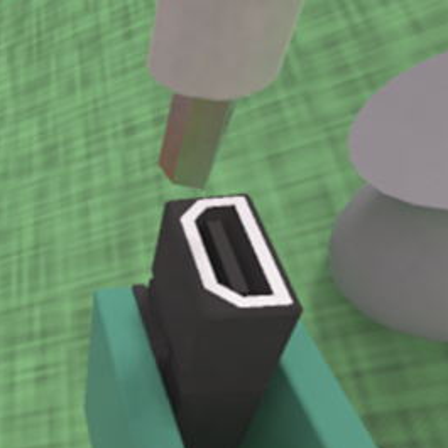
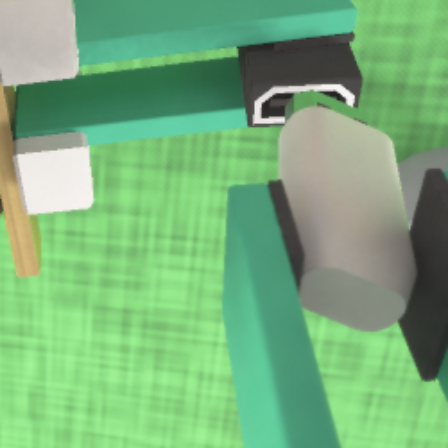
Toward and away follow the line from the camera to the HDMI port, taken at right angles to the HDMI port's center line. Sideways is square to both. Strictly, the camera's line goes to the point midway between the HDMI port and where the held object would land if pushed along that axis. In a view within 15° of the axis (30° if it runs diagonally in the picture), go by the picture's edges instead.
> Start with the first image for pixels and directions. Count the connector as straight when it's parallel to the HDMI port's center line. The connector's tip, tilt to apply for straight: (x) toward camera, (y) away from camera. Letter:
x

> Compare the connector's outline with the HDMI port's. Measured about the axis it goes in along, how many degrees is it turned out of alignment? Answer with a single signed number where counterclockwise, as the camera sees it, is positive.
-25 degrees

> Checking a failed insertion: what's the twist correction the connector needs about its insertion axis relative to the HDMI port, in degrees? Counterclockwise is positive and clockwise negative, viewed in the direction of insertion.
25°

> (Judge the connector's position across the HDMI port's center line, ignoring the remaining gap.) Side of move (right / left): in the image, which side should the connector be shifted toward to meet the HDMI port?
Right

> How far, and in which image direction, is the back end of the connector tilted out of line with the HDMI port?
2° to the right

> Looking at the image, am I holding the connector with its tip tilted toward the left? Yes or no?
Yes

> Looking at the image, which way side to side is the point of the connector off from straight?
Left
